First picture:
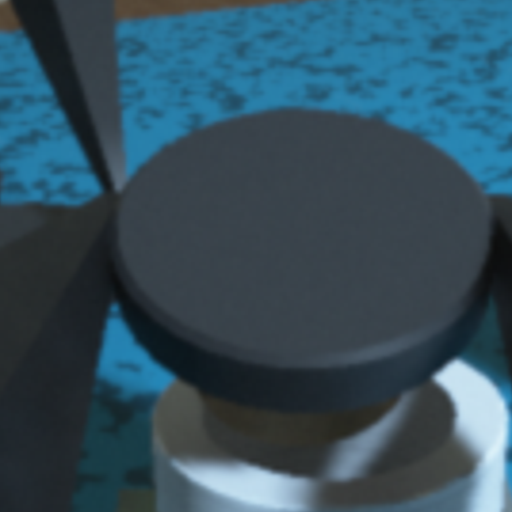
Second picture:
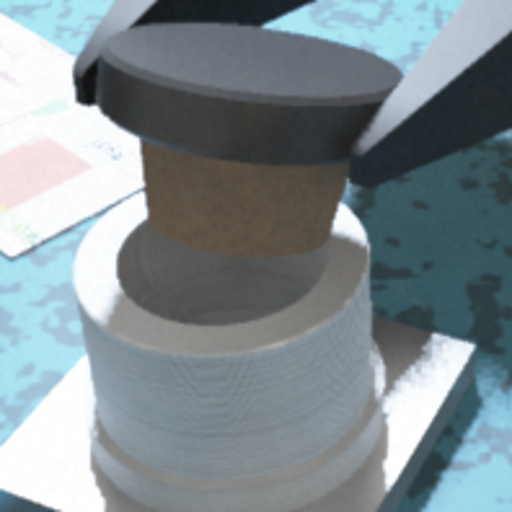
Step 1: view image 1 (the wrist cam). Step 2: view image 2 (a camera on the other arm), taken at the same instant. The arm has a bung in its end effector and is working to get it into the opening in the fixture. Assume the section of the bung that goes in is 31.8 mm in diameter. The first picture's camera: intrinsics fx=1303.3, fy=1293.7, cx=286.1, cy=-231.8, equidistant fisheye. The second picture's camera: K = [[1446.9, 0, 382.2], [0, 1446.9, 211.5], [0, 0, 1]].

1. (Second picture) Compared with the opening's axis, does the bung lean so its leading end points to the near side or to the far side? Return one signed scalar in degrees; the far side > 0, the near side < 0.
-17.2
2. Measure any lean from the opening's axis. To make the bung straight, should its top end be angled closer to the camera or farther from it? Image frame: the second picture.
It should be angled closer to the camera.
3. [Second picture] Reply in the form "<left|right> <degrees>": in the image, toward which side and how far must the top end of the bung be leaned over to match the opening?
left 10.5
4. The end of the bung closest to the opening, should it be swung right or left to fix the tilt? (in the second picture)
It should be swung right.
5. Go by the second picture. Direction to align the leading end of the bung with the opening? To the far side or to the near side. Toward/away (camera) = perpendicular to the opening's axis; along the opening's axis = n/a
Far side
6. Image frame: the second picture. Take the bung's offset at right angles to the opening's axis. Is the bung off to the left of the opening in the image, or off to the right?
It's off to the right.
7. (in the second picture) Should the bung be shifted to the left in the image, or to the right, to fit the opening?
It should be shifted to the left.
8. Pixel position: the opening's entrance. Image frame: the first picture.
[329, 411]
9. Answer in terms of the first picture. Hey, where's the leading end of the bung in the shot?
[300, 363]
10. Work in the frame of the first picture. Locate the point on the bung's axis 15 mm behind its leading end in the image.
[302, 282]
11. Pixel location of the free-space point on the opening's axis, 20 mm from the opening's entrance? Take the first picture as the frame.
[329, 275]
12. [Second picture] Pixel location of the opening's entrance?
[222, 255]
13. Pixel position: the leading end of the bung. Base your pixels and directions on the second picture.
[239, 223]
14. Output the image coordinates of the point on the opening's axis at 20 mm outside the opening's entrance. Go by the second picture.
[211, 147]
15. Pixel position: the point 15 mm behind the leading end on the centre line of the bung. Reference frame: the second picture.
[249, 127]
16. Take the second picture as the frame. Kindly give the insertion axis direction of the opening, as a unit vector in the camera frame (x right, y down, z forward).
[0.01, 0.80, 0.60]
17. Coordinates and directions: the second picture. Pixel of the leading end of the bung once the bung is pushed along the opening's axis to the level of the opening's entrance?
[242, 262]
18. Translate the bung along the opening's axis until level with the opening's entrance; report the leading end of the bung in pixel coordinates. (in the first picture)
[300, 412]
